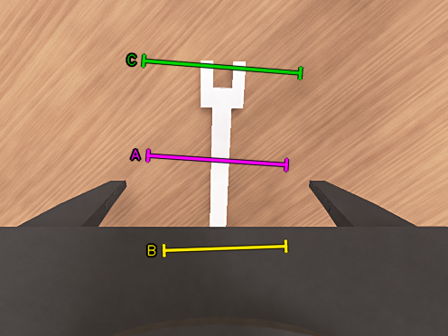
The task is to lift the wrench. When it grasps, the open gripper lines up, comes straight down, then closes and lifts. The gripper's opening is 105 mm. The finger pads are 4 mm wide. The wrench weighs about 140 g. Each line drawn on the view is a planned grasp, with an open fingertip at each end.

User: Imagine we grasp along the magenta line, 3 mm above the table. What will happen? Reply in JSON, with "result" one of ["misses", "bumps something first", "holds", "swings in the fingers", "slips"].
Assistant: {"result": "holds"}
